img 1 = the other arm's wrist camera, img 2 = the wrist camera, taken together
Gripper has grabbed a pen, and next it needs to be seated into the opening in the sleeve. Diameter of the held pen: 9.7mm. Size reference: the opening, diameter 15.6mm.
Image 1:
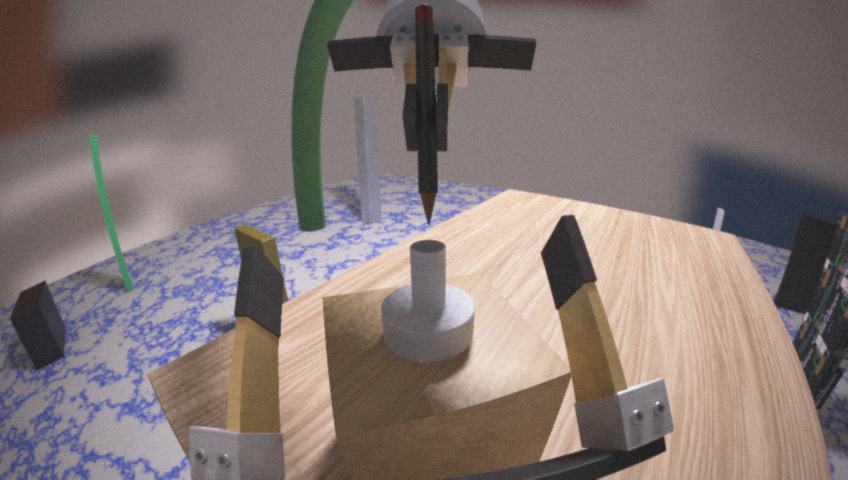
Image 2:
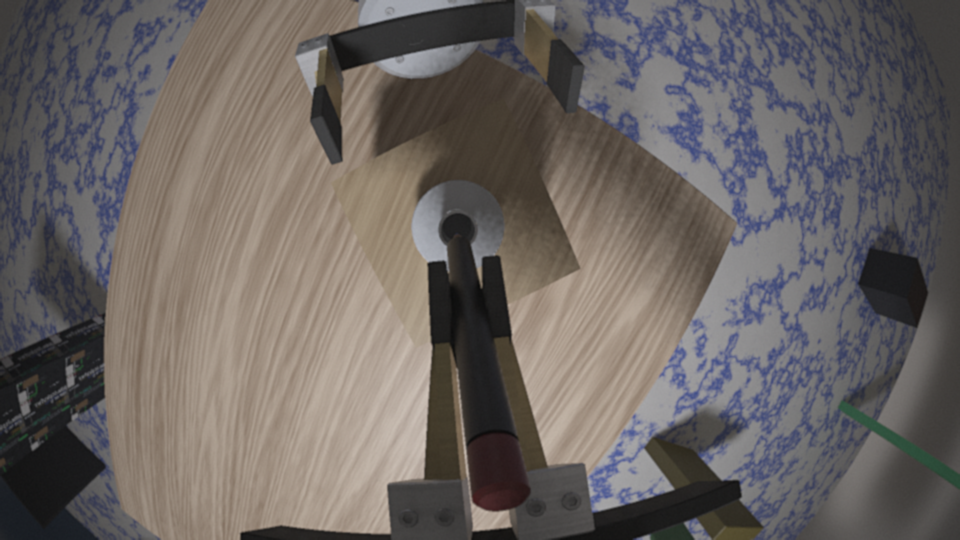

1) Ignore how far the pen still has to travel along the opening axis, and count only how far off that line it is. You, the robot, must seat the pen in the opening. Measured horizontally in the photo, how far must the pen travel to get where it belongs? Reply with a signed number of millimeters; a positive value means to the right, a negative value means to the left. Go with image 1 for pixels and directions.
-0.7 mm
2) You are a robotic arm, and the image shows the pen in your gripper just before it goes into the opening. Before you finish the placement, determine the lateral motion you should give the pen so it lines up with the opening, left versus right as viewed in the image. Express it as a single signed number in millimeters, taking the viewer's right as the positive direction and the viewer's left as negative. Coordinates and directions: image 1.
-0.7 mm
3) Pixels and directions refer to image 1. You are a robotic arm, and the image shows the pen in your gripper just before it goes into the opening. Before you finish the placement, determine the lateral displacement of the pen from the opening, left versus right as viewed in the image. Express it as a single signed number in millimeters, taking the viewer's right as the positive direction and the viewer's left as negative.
+0.7 mm
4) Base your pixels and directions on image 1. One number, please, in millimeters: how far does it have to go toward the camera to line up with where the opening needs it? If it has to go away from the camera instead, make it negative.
+0.9 mm
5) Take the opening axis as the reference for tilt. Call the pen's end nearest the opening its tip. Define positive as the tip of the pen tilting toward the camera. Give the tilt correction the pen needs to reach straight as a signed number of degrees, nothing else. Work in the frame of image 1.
-16
